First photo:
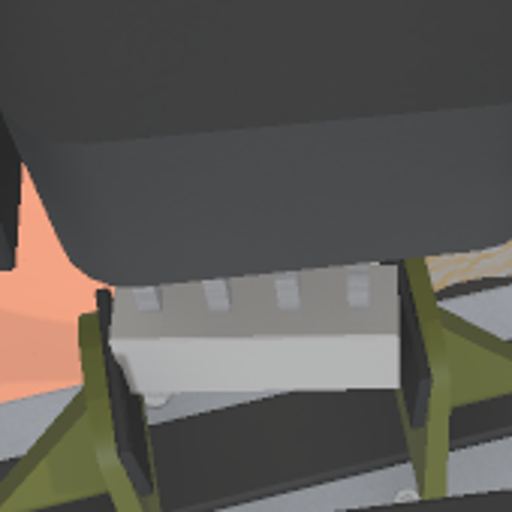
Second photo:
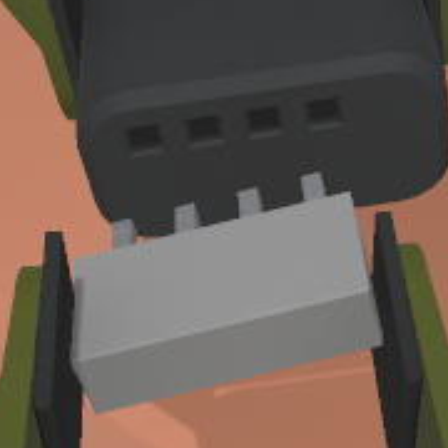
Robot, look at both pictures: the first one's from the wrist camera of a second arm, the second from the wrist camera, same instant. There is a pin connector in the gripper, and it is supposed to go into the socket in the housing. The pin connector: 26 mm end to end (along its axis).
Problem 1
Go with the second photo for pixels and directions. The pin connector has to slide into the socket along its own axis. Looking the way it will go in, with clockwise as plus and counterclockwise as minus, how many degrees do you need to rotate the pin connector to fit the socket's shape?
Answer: +6°
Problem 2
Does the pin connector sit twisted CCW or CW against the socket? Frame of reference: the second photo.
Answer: It sits twisted 6° CCW.
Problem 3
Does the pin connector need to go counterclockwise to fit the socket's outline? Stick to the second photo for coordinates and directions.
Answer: No
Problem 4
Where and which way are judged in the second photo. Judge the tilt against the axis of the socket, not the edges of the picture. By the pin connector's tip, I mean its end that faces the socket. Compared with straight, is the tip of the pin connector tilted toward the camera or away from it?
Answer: The tip is tilted 3° away from the camera.
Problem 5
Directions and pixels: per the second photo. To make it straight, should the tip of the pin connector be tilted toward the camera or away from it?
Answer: The tip should be tilted 3° toward the camera.
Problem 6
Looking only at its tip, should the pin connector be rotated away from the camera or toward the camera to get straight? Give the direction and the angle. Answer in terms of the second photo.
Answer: Toward the camera, 3°
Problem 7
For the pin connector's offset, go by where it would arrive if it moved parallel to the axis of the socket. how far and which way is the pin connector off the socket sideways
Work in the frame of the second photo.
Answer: 3 mm left
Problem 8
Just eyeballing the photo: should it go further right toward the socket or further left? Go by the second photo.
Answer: It should go further right.
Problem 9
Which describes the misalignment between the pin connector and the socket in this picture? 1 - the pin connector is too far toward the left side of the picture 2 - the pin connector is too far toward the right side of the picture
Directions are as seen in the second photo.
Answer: 1
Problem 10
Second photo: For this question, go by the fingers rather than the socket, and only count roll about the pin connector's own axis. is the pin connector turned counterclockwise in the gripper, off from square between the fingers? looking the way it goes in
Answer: yes
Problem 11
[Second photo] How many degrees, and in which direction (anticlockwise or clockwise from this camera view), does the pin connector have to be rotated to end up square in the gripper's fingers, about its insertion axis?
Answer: 13°, clockwise
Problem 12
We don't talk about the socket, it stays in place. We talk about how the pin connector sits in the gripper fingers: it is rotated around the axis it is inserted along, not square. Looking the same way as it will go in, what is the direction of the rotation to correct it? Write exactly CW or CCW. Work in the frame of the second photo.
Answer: CW
